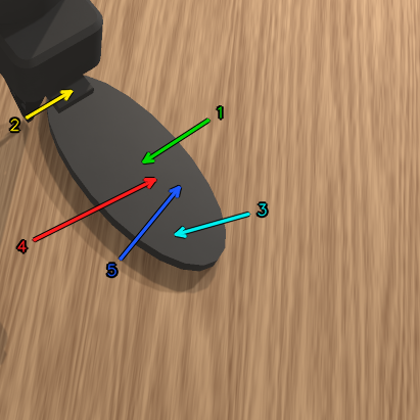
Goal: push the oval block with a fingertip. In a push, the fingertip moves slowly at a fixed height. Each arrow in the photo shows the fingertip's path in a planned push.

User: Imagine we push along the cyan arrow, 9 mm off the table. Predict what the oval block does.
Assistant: It slides, and turns clockwise by about 20° (seen from above).
